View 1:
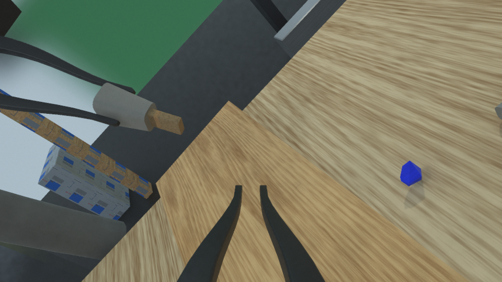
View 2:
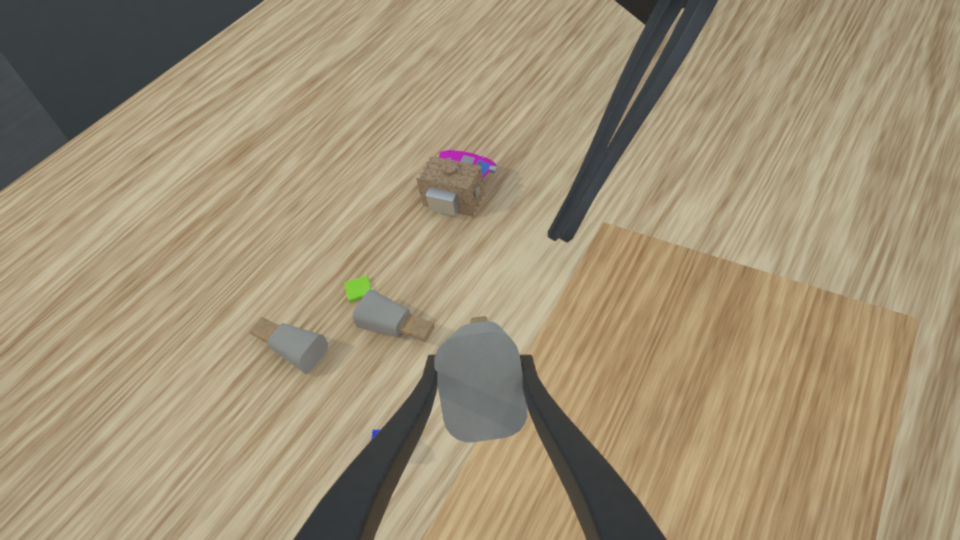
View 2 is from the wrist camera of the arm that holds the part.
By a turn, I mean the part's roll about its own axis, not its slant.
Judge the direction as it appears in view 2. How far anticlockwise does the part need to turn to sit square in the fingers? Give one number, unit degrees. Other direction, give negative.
-9

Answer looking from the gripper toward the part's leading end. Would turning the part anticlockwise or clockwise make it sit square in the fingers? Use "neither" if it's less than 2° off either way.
clockwise

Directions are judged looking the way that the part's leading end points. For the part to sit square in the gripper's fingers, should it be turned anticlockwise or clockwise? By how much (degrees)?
9° clockwise

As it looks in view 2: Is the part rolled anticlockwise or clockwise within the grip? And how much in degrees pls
9° anticlockwise
